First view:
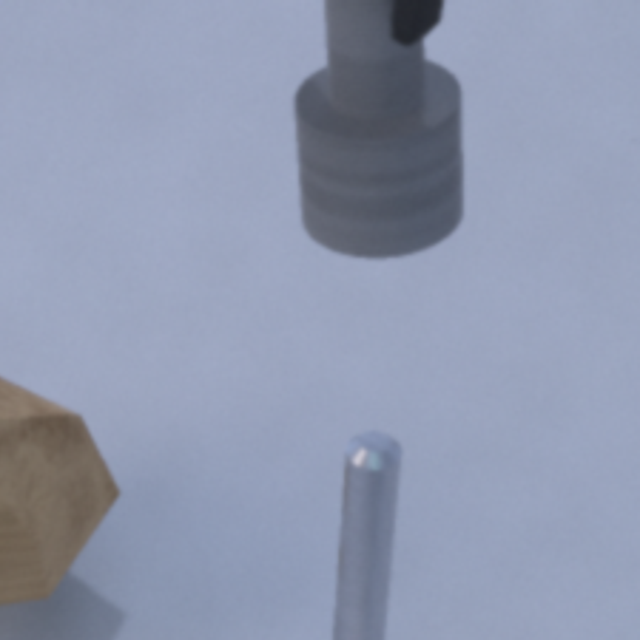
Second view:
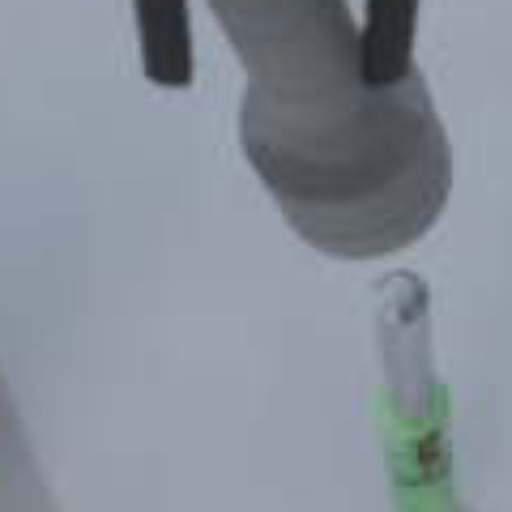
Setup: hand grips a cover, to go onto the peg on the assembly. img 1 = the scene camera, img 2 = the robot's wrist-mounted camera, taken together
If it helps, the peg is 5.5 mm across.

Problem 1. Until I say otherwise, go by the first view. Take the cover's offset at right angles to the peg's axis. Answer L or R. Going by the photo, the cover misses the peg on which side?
L
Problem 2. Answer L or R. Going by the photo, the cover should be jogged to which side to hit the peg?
R
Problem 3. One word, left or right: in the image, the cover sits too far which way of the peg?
left
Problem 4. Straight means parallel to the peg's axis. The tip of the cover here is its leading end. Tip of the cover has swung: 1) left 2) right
2
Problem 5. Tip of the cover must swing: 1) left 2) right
1
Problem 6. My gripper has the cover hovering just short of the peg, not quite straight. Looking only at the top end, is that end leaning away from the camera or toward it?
Away from the camera.
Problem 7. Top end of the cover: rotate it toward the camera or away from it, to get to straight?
Toward
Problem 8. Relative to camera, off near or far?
Far
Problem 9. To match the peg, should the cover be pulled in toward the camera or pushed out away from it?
Pulled in
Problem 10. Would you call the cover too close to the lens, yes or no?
No
